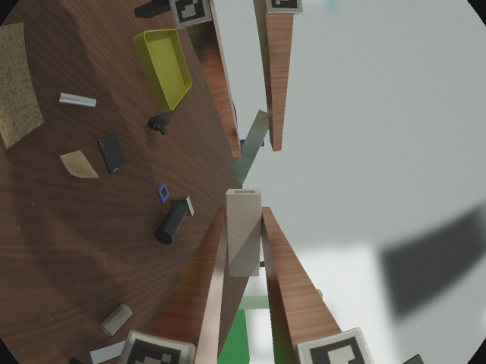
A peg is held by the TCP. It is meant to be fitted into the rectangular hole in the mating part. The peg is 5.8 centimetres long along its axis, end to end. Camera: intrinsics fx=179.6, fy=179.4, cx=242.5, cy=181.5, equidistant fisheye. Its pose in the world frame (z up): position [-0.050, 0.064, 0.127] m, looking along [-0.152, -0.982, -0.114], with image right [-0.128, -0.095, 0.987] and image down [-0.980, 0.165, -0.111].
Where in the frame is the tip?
[236, 180]

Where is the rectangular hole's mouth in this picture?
[244, 191]

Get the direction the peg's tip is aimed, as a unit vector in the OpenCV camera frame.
[-0.41, 0.89, 0.19]

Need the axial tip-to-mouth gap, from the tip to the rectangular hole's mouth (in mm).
2.7

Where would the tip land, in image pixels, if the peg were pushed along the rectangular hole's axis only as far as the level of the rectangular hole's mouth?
[236, 183]

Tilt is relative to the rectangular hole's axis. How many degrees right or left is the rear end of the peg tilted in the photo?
24° right.

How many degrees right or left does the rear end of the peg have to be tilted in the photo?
24° left.

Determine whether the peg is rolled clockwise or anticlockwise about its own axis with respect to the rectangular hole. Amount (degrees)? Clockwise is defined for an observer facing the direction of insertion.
Hard to tell from this view: probably between 17 deg clockwise and 13 deg anticlockwise. I'd look again from closer, or from another side.

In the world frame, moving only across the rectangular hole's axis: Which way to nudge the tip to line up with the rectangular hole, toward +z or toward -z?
+z

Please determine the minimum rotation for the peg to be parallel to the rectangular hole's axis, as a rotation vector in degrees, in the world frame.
[0, 25, 0]

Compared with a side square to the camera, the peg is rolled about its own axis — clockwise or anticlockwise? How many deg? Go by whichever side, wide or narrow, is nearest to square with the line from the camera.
Unclear from this view: somewhere between 27 deg clockwise and 4 deg anticlockwise. A closer look or another angle would help.

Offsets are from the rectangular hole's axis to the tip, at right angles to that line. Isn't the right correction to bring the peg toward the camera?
Yes

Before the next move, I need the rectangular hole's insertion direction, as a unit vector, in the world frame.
[-0.99, 0.00, -0.12]

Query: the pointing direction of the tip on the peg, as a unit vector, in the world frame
[-0.85, 0.00, -0.52]

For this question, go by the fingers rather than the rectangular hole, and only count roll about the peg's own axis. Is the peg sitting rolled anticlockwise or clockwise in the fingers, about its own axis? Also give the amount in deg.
Can't tell exactly from this view: probably between 24 deg clockwise and 6 deg anticlockwise. A closer look or another angle would help.
